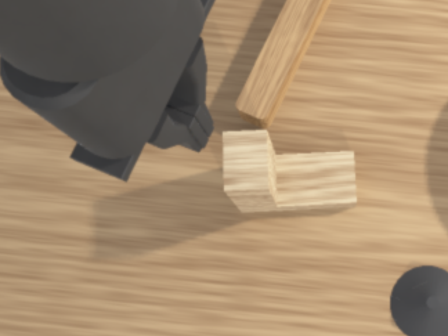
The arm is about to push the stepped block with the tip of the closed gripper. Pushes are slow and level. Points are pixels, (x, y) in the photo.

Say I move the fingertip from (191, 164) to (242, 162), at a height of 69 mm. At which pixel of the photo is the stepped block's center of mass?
(273, 176)

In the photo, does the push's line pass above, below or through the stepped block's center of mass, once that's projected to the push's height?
Through it

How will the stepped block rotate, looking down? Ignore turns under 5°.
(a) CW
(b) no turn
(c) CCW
b
